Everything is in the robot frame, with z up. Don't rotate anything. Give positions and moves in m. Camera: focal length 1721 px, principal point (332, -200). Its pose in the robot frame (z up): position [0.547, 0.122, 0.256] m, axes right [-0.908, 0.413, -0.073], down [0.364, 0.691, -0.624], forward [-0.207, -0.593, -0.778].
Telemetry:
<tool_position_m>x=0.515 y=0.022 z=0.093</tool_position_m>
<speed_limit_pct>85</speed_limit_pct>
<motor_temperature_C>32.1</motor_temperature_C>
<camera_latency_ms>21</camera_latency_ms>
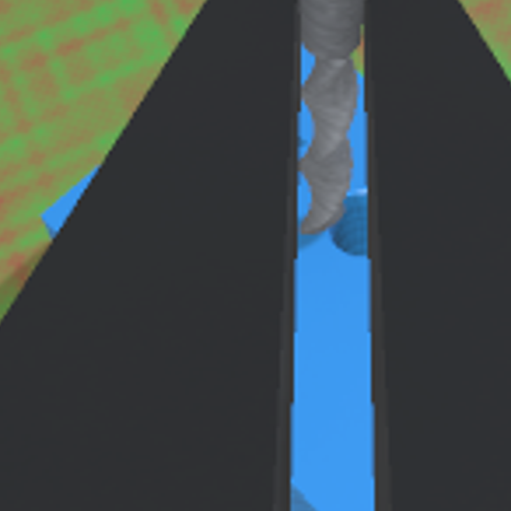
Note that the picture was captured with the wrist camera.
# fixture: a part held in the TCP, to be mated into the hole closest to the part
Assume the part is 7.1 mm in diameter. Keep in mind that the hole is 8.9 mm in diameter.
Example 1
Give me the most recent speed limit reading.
85%
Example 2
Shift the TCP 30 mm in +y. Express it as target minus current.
x=0.000 y=0.030 z=0.000
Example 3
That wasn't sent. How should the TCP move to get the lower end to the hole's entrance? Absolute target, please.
x=0.510 y=0.024 z=0.090
